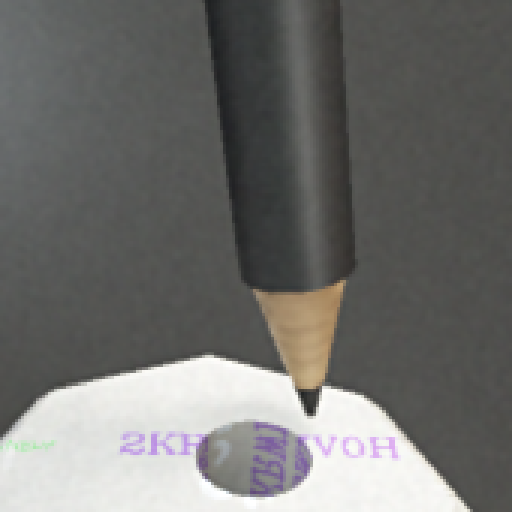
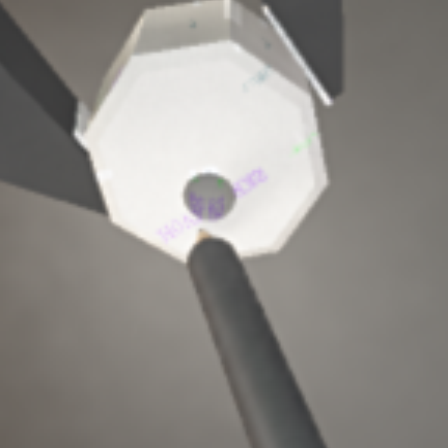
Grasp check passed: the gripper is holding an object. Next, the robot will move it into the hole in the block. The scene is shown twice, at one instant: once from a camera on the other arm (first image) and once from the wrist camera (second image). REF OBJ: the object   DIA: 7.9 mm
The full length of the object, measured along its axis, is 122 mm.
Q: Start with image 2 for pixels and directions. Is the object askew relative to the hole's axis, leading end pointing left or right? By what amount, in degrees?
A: left, 10 deg
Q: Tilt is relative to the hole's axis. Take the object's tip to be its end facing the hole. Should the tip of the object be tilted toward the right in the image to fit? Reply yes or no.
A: yes
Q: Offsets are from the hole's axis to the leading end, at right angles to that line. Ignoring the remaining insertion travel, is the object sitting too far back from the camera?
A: Yes.
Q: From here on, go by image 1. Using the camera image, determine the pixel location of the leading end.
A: x=311, y=414
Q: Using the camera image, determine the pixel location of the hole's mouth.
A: x=253, y=457
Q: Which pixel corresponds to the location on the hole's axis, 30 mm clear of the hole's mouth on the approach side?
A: x=277, y=30
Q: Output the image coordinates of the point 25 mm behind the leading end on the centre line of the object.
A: x=278, y=69
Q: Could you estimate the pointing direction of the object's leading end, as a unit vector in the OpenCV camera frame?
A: [0.13, 0.84, 0.53]
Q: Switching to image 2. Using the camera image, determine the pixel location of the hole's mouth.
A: x=209, y=197
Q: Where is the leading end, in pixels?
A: x=200, y=230
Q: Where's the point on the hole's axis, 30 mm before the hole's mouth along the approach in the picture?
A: x=205, y=278
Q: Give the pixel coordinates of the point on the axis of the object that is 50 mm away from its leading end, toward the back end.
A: x=263, y=385
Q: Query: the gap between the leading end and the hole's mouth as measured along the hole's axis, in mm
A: 1.3 mm
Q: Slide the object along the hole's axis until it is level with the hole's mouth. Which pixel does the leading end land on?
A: x=200, y=227
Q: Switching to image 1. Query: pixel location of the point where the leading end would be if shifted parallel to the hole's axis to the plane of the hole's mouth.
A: x=310, y=427
